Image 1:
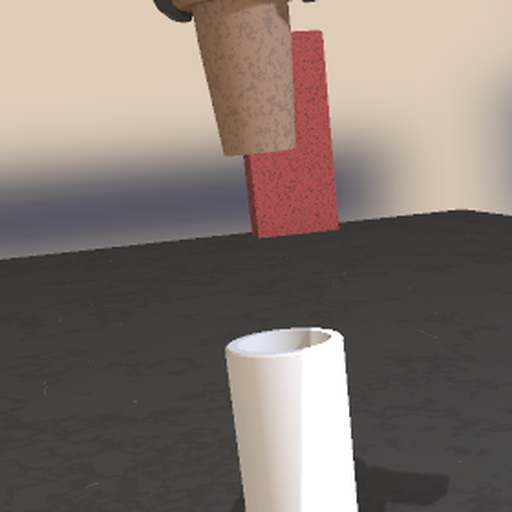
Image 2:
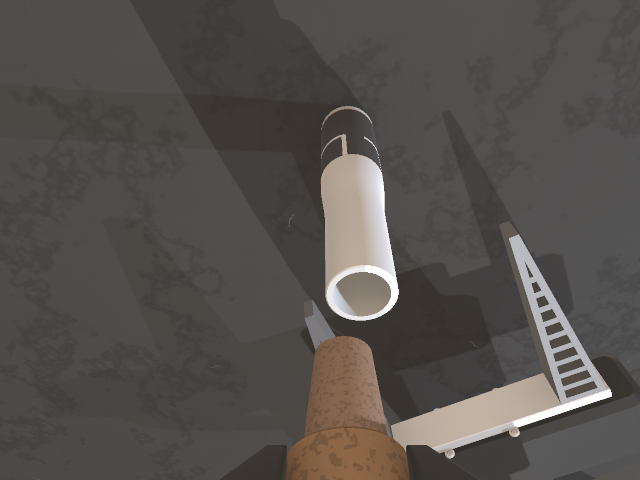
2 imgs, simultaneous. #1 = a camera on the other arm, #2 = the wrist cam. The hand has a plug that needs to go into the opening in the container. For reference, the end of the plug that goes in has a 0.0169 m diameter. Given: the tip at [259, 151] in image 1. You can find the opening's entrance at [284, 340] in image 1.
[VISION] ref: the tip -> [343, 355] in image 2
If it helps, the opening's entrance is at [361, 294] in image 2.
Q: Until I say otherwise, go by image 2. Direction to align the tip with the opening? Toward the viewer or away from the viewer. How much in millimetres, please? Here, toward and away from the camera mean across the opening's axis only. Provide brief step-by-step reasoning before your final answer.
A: Image 2: tip at [343, 355], opening at [361, 294]
Image 1: tip at [259, 151], opening at [284, 340]
Let g be the gap along the axis, d the offset away from image 2's camera, and s the offset to the right in image 2
s ≈ -6.0 mm
In image 2 it looks 13.9 mm out along the axis: 0.66 g + 0.75 d + 0.02 s = 13.9
In image 1 it looks 35.9 mm out along the axis: 0.98 g - 0.19 d - 0.09 s = 35.9
Solving: g = 33.9 mm, d = -11.2 mm
Answer: Away, 11.2 mm
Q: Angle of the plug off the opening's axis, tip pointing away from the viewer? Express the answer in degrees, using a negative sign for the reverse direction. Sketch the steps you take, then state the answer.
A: If it were straight, the plug would be seen about 48° from end-on
It's seen about 51° from end-on
Its tail end leans 51 - 48 = 3° away from the viewer, so its tip points toward the viewer
Answer: -3
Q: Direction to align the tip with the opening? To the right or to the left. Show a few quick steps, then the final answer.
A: Tip at [343, 355], opening at [361, 294]
Gap along the axis ≈ 33.9 mm
Pushed straight in, it lands at [339, 266]
Its miss has a component of 20.2 px to the left
Scale that way ≈ 3.36 px/mm
Offset = 20.2 / 3.36 = 6.0 mm
Answer: Right
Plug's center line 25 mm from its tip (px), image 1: [240, 5]
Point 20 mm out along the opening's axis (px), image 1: [272, 232]
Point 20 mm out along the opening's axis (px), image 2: [366, 343]
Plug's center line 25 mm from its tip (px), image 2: [346, 455]
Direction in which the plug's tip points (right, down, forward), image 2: [0.00, -0.61, 0.79]
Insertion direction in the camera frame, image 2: [0.00, -0.57, 0.82]
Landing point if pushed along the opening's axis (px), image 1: [279, 327]
